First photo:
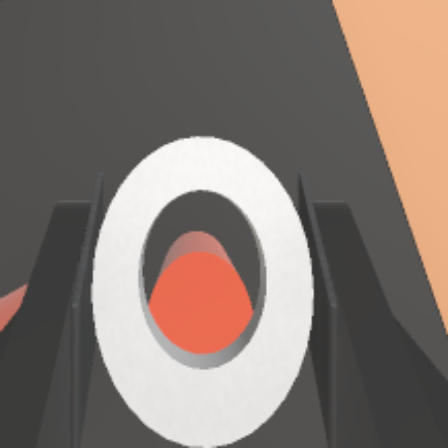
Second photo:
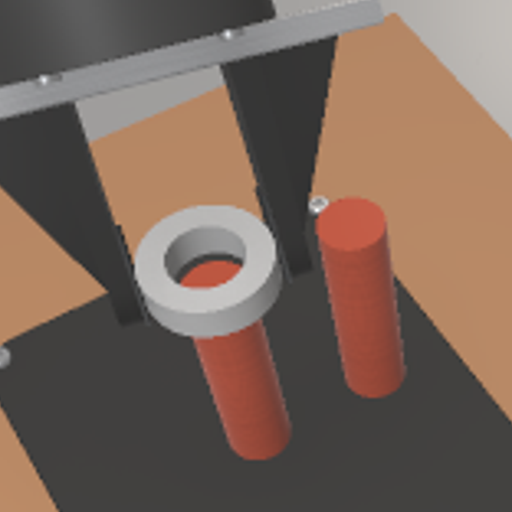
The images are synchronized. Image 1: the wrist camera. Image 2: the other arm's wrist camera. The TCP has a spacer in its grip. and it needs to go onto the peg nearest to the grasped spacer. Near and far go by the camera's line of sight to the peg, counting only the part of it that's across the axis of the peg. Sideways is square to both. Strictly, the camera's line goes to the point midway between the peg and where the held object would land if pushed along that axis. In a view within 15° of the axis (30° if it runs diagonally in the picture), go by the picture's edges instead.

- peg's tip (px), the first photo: (200, 325)
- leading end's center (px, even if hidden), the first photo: (201, 266)
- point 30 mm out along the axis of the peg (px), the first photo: (203, 374)
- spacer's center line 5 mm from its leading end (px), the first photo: (202, 270)
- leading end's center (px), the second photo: (213, 283)
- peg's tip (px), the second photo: (215, 289)
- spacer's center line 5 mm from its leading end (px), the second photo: (208, 268)
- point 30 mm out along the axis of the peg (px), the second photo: (186, 197)
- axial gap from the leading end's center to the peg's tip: 10.6 mm
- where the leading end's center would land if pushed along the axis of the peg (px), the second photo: (222, 313)
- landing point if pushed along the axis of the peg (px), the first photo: (200, 260)

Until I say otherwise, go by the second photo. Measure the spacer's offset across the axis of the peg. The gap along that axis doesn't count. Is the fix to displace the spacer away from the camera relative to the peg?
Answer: Yes

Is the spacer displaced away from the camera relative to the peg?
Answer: No
